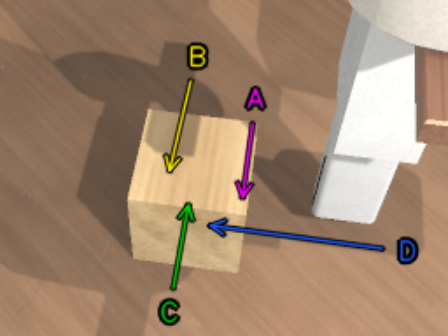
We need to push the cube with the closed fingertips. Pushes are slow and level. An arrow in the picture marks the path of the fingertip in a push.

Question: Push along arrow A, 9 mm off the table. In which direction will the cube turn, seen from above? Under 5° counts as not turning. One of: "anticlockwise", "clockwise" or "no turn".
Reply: clockwise
